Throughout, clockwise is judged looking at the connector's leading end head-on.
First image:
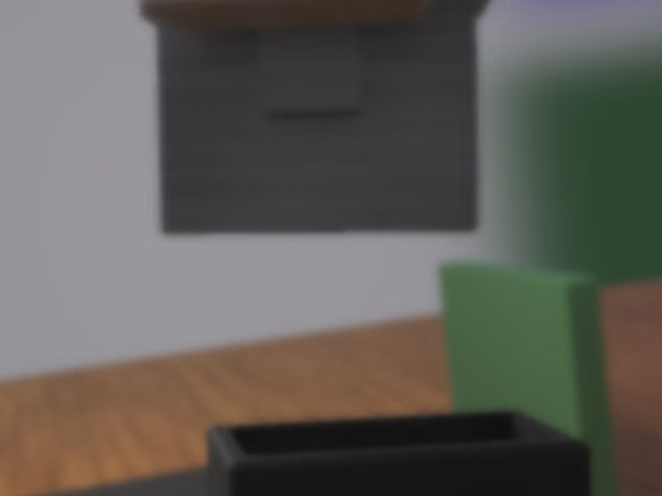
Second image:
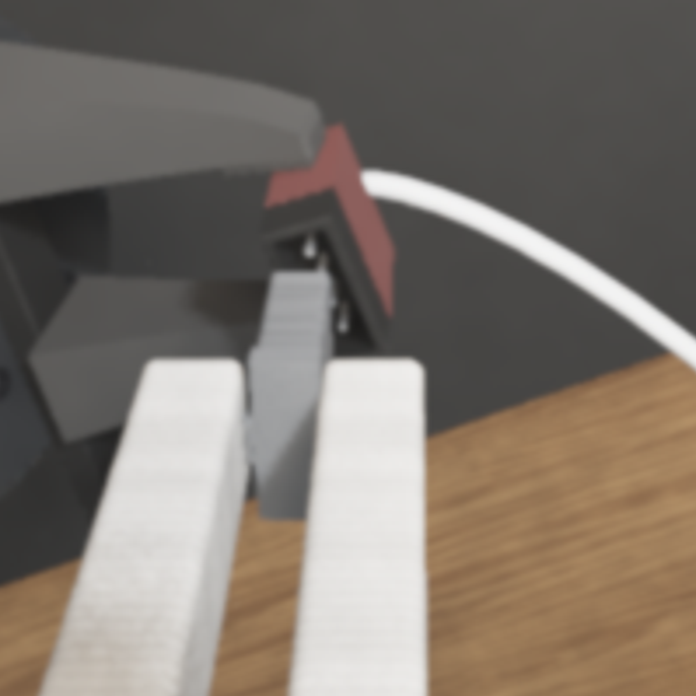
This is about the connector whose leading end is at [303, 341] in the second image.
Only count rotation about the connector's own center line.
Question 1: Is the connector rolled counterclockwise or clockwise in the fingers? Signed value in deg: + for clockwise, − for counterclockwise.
0
